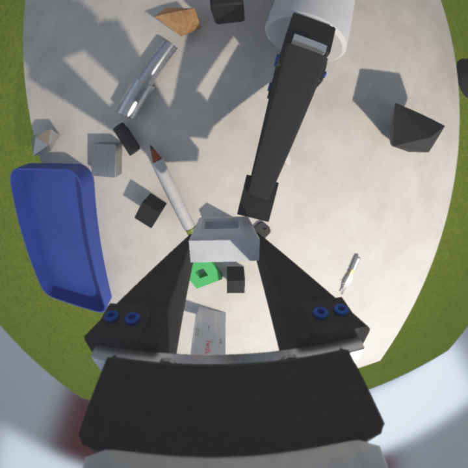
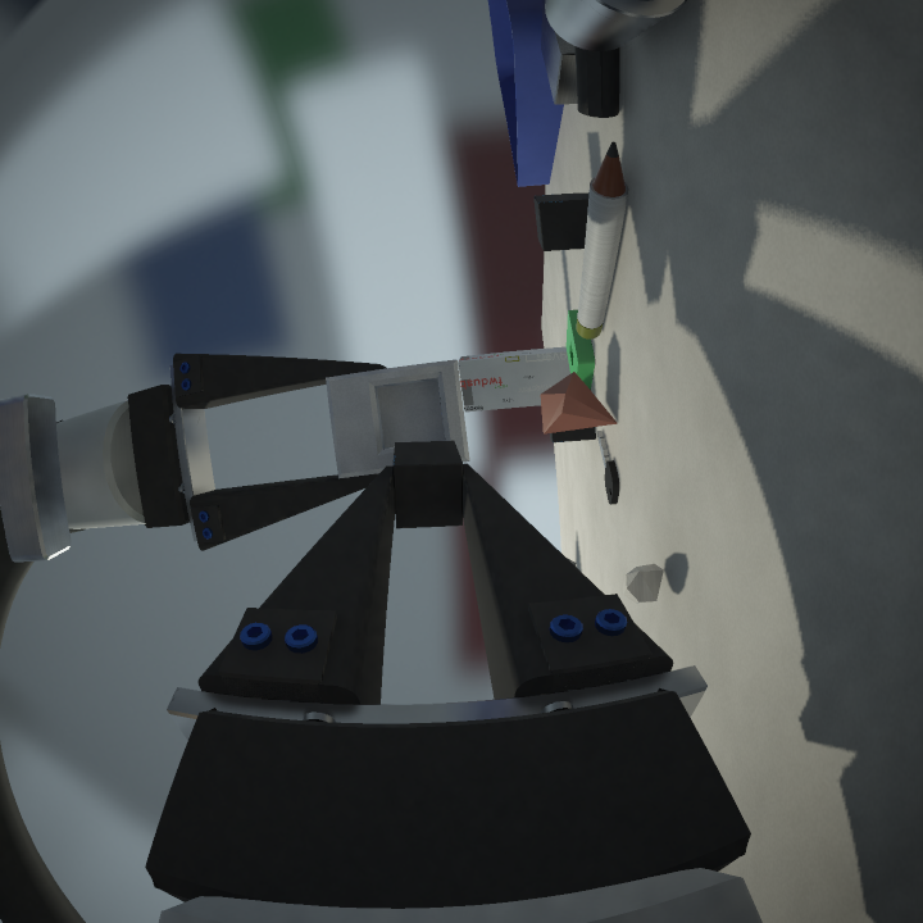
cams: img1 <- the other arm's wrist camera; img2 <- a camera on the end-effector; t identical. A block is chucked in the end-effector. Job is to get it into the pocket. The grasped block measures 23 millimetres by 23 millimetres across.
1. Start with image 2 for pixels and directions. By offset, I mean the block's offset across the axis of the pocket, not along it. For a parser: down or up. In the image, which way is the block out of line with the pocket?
down

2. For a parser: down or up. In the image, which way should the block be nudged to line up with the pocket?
up

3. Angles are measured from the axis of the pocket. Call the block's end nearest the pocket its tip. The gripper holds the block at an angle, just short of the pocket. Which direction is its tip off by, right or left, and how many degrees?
Left, 4 degrees

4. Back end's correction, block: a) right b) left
b

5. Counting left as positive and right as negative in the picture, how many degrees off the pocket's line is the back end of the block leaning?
-4°

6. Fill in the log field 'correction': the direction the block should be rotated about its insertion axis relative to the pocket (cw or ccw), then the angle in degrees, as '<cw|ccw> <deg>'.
ccw 6

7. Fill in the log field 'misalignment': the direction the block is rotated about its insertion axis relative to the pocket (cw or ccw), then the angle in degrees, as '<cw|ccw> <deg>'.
cw 6

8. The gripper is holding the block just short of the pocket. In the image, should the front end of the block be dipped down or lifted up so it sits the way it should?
down

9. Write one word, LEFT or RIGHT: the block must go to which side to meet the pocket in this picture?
LEFT

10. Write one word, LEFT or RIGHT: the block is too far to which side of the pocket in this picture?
RIGHT
